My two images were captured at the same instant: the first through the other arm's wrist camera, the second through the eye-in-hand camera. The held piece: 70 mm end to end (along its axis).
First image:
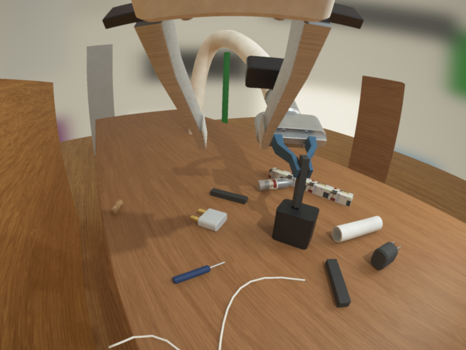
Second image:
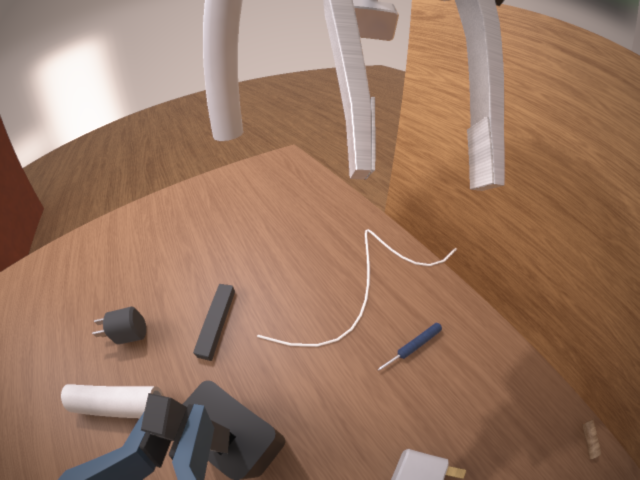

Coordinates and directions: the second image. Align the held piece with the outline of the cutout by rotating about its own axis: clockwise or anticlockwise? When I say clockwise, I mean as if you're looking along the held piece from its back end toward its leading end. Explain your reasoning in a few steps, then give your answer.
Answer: Across its leading end, its midline runs from (219,450) to (221,429)
Matched to the cutout, that would run from (214,448) to (227,432)
So it's rolled about 33° anticlockwise
=> Clockwise
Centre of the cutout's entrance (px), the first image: (295,206)
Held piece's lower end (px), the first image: (296,205)
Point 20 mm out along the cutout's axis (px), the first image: (298,193)
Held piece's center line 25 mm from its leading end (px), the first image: (299,189)
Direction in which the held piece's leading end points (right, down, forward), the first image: [-0.04, 0.91, 0.40]
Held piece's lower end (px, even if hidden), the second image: (220,440)
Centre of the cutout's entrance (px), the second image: (221,440)
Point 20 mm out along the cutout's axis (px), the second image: (208,436)
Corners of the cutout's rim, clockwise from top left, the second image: (222,425), (236,436), (220,455), (207,444)
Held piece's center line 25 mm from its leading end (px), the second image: (203,434)
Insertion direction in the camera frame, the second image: [0.00, 0.71, 0.70]
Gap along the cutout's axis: 1.7 mm
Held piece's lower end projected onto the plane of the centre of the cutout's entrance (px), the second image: (221,440)
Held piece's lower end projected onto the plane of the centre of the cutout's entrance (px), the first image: (295,206)
